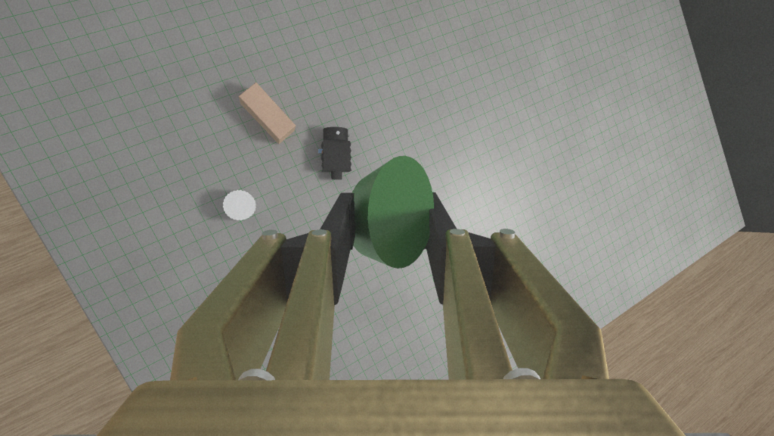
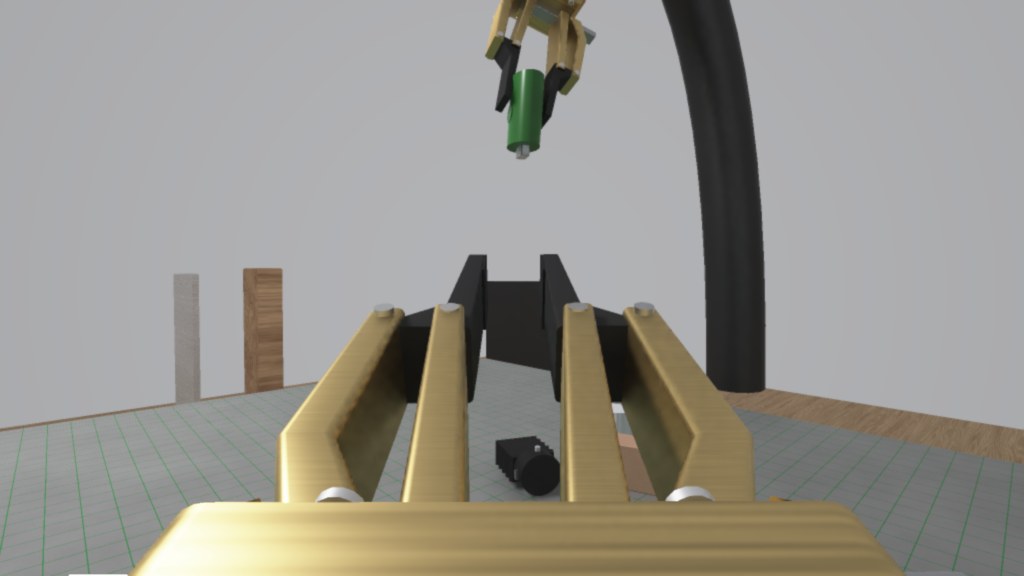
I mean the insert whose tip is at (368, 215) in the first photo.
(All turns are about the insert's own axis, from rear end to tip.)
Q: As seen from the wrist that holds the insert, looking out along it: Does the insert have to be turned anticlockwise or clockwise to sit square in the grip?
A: anticlockwise
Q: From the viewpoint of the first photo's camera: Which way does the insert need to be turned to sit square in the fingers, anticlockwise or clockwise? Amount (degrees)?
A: 4.4° anticlockwise
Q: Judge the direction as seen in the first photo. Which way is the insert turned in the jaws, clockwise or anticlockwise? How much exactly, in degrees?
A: 4.4° clockwise
